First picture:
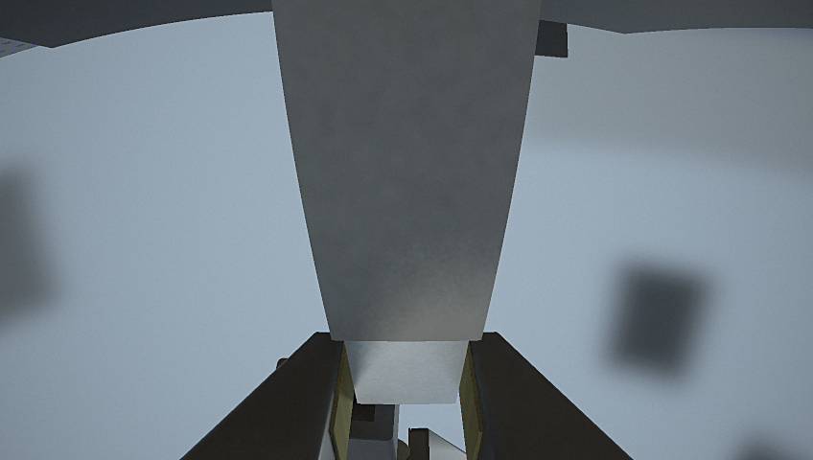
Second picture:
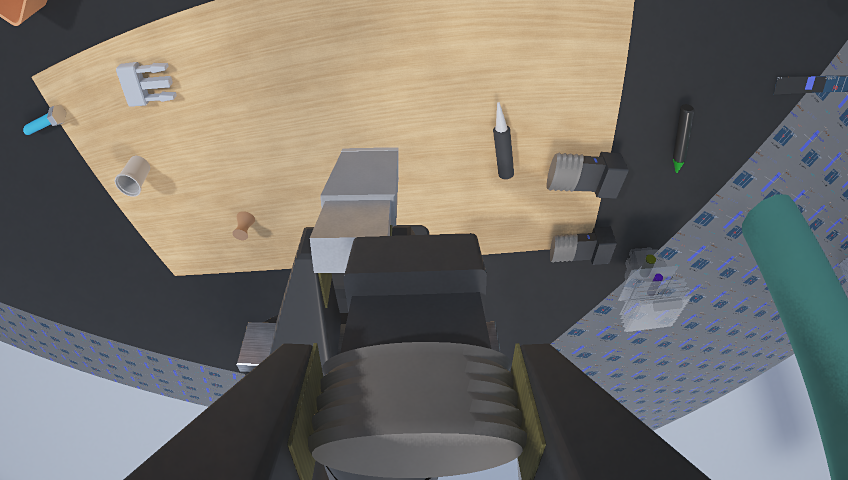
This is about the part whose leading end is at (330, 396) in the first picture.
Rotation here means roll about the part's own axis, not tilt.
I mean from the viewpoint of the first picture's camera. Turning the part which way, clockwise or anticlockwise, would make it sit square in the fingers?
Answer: anticlockwise
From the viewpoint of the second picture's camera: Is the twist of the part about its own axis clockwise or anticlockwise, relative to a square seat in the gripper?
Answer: anticlockwise
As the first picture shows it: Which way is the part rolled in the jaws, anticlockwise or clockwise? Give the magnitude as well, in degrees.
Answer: clockwise, 2.3 degrees
